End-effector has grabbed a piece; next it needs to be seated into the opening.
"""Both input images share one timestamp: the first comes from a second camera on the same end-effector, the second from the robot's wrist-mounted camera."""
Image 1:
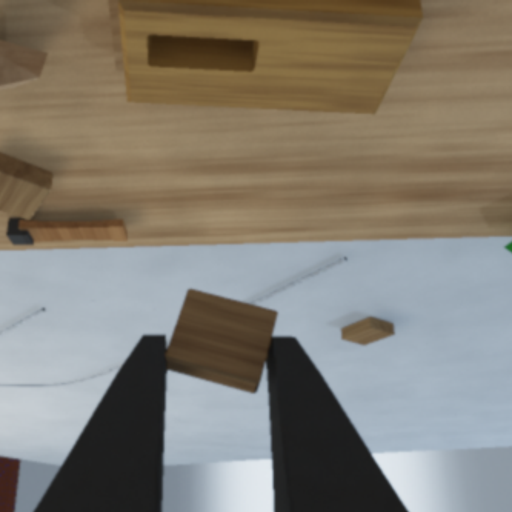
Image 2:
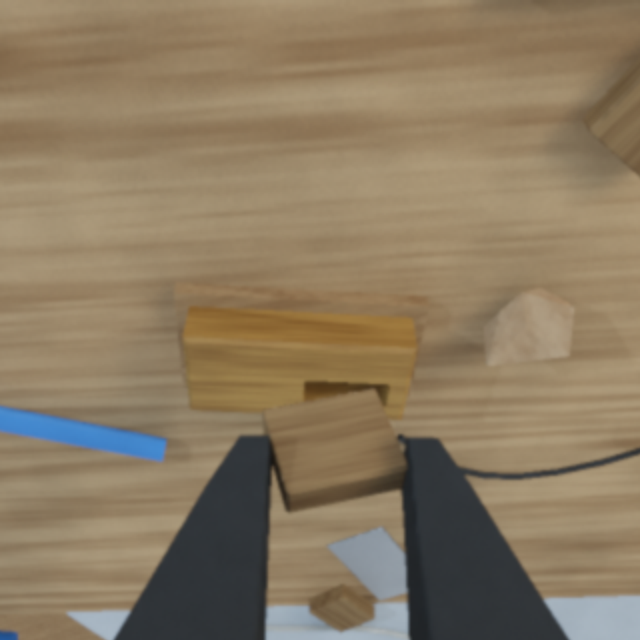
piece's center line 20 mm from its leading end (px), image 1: (211, 375)
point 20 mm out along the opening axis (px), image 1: (201, 129)
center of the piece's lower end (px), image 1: (232, 305)
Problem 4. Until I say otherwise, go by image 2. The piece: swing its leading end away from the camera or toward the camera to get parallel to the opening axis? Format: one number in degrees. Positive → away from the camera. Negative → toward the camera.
+7.4
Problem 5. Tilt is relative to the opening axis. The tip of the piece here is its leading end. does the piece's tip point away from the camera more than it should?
no
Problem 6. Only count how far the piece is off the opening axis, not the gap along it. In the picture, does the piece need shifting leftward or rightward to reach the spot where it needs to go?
It needs shifting rightward.
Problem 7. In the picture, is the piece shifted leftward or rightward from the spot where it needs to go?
It's shifted leftward.
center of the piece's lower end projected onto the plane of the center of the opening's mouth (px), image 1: (230, 161)
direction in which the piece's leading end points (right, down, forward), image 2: [-0.26, -0.79, 0.56]
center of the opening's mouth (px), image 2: (345, 393)
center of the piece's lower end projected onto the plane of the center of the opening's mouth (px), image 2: (318, 284)
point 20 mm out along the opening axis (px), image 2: (348, 445)
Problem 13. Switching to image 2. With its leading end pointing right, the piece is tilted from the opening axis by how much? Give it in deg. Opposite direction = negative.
-15.2
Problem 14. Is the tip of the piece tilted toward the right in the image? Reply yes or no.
no
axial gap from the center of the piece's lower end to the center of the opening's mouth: 43.8 mm
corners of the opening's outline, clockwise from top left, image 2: (304, 380), (390, 384), (386, 406), (302, 402)
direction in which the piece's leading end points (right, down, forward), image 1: [0.28, -0.87, 0.41]
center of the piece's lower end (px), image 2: (318, 409)
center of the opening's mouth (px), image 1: (202, 53)
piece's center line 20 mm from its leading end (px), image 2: (347, 489)
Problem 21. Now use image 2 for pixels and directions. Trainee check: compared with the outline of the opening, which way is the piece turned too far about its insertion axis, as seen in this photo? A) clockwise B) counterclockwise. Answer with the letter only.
B
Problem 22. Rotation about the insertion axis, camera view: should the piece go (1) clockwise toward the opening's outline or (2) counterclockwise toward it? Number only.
1
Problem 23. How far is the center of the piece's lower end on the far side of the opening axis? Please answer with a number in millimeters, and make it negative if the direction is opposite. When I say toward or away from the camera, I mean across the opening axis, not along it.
-35.5
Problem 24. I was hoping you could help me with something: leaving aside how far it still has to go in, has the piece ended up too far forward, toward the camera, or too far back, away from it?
forward
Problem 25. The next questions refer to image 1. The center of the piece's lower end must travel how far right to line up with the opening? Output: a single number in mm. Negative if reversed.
-6.9
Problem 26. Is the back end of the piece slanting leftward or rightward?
It slants leftward.
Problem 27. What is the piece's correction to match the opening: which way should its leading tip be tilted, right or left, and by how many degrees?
Left, 15.2 degrees
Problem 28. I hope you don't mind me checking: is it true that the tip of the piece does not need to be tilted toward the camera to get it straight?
No
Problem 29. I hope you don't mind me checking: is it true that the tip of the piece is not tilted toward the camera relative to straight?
Yes
